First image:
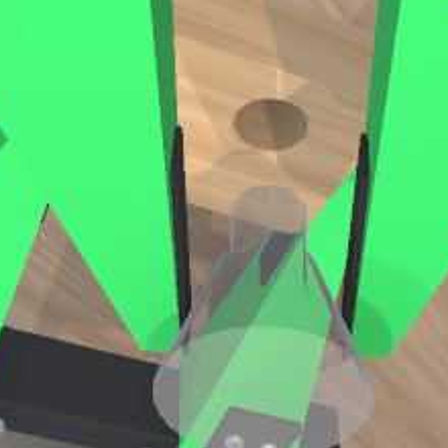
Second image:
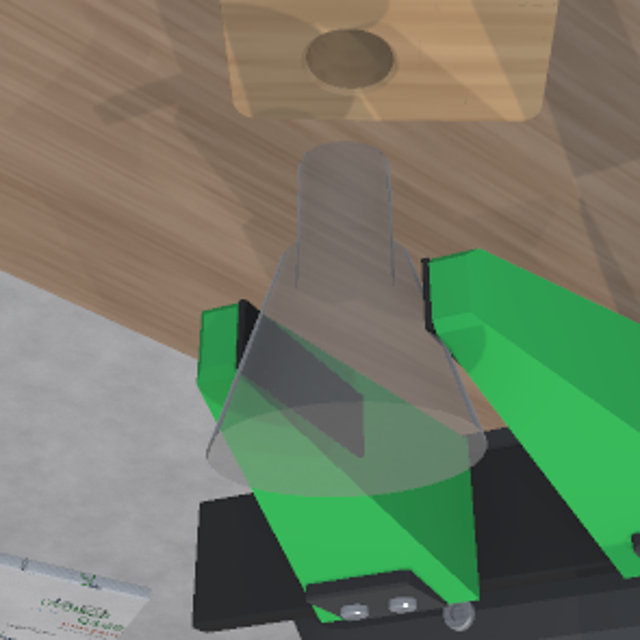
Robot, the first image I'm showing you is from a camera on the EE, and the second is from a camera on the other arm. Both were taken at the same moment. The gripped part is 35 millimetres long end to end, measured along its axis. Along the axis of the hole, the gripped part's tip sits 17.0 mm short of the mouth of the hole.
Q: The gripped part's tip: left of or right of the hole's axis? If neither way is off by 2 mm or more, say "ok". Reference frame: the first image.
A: ok

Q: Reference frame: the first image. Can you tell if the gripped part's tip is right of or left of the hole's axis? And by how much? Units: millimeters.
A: 0.1 mm right

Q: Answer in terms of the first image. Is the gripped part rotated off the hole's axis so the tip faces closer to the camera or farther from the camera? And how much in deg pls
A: 7° farther

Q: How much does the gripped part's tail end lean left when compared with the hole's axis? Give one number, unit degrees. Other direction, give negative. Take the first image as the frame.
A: 0
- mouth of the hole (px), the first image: (271, 128)
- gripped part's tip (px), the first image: (269, 211)
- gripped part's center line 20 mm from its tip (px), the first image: (266, 311)
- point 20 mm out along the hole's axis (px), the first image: (268, 227)
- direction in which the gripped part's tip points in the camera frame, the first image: [0.00, -0.79, 0.61]
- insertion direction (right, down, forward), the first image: [0.00, -0.86, 0.51]
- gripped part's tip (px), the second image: (344, 164)
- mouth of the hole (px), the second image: (349, 63)
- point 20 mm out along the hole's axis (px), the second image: (344, 184)
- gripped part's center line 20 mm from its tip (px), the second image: (346, 317)
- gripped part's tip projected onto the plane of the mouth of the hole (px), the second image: (349, 63)
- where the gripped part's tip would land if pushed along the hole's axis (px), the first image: (271, 128)
